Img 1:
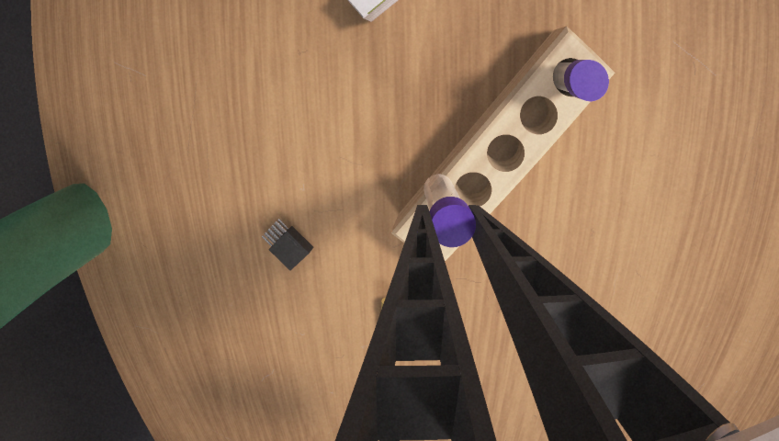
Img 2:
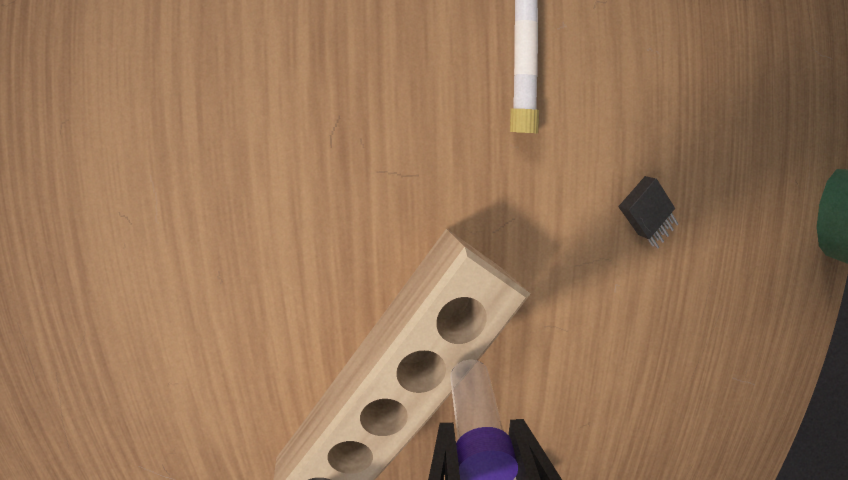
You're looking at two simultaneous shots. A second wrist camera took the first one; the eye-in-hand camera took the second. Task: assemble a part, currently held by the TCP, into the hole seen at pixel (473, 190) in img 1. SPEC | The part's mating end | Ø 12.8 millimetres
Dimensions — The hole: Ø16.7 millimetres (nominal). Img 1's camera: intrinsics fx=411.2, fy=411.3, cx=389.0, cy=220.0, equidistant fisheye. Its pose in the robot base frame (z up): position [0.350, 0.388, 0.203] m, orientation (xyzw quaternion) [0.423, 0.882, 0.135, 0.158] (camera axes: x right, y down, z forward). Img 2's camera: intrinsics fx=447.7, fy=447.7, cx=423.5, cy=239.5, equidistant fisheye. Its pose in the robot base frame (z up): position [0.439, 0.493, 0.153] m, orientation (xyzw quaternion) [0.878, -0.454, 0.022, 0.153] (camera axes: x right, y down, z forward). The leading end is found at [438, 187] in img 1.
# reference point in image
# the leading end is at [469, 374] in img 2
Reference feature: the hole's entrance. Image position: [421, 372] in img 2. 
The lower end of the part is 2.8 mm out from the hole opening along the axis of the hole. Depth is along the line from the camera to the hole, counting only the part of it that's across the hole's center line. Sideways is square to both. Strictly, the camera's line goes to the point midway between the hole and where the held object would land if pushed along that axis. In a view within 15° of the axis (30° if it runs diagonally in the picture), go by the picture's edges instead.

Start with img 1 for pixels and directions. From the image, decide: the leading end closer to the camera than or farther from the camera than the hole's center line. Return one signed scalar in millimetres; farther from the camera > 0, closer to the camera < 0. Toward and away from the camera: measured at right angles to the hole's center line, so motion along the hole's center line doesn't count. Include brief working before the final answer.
Img 1: leading end at [438, 187], hole at [473, 190]
Img 2: leading end at [469, 374], hole at [421, 372]
Let g be the gap along the axis, d the offset away from img 1's camera, and s the offset to the right in img 1
s ≈ -15.6 mm
In img 1 it looks -2.4 mm out along the axis: 0.3 g + 0.94 d + 0.13 s = -2.4
In img 2 it looks 5.8 mm out along the axis: 0.54 g - 0.81 d - 0.21 s = 5.8
Solving: g = 2.8 mm, d = -1.3 mm
Answer: -1.3
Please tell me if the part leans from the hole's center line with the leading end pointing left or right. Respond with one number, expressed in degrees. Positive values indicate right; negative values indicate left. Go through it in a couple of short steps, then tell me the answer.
Leading end at [438, 187]
30 mm back along its center line: [447, 210]
If it were straight, that would be at [433, 211]
The difference has a component of 13.3 px right
At about 2.69 px/mm, that's 13.3 / 2.69 = 4.9 mm
Its tail end leans asin(4.9 / 30) = 9° that way, so its leading end points left
Answer: -9
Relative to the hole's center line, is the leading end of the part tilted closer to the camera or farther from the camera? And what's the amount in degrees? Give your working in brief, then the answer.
If it were straight, the part would be seen about 18° from end-on
It's seen about 18° from end-on
Its tail end leans 18 - 18 = 0°
Answer: 0°
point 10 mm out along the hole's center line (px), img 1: [473, 197]
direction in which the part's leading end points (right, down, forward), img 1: [0.00, -0.36, 0.93]
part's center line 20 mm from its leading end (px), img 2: [476, 410]
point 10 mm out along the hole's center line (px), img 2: [426, 388]
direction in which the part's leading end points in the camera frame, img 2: [-0.01, -0.27, 0.96]
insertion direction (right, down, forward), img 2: [-0.18, -0.25, 0.95]
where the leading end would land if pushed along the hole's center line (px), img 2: [467, 370]
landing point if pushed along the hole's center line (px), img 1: [438, 185]
